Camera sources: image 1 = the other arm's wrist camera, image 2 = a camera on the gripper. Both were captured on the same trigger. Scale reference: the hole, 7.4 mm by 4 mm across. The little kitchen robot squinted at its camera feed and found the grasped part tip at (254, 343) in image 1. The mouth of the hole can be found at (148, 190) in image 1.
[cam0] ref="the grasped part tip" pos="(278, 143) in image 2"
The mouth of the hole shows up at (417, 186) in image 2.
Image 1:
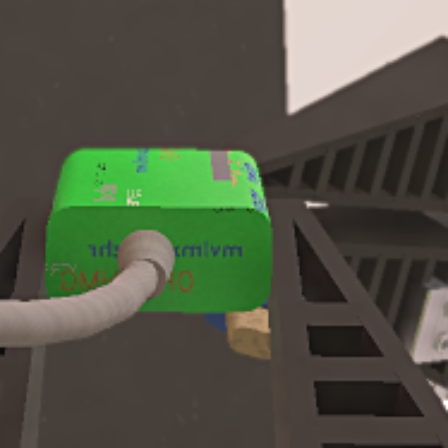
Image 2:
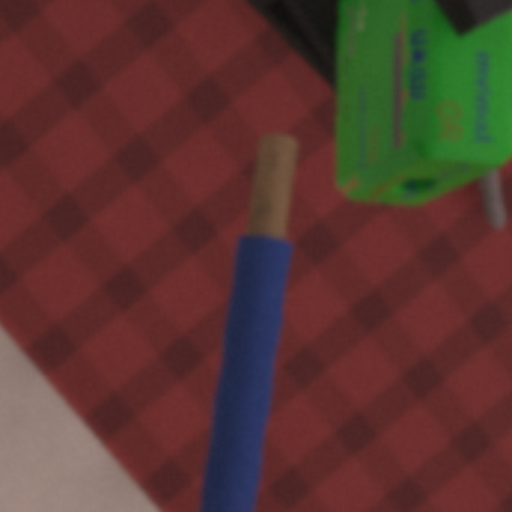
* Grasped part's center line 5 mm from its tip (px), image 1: (252, 331)
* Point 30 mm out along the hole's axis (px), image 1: (151, 126)
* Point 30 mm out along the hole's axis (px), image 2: (413, 456)
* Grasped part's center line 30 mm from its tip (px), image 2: (234, 447)
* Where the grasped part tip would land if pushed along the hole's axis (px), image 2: (278, 139)
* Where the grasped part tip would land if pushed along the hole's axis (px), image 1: (254, 344)

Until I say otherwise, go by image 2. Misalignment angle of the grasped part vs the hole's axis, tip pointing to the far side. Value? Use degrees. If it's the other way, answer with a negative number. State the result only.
3

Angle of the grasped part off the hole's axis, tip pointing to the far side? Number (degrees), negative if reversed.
3

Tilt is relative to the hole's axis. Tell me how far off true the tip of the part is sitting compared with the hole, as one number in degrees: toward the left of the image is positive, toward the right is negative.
-7°

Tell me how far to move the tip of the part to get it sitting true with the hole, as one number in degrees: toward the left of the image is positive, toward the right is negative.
7°

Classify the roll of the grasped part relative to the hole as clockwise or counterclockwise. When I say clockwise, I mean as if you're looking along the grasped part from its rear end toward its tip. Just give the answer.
Counterclockwise

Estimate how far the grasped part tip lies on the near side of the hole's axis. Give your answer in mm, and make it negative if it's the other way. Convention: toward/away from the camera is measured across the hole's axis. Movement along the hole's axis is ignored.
21

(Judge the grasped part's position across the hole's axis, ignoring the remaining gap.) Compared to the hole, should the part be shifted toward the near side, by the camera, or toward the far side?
Toward the far side, 21 mm.
